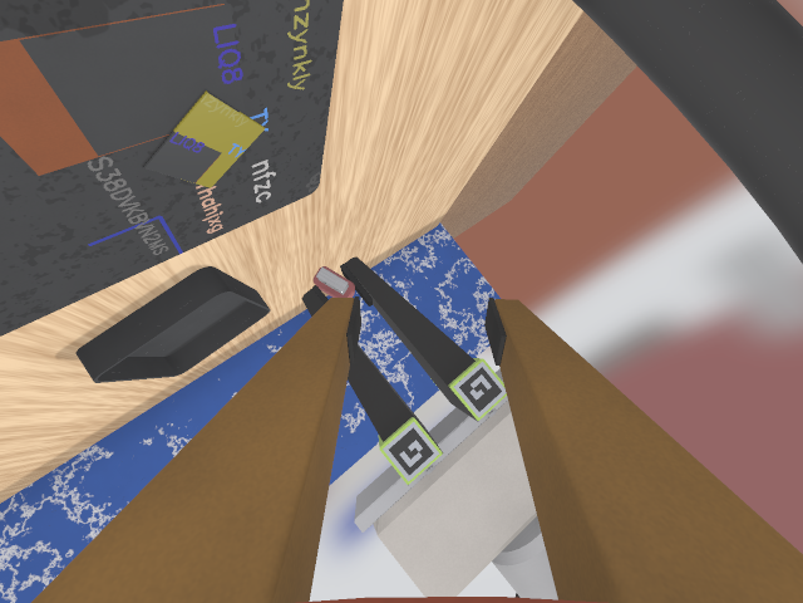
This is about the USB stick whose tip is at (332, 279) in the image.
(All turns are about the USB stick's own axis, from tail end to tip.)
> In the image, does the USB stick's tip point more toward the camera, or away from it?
Toward
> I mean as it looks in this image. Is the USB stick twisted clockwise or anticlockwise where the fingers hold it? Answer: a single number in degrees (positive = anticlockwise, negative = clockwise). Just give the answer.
+20
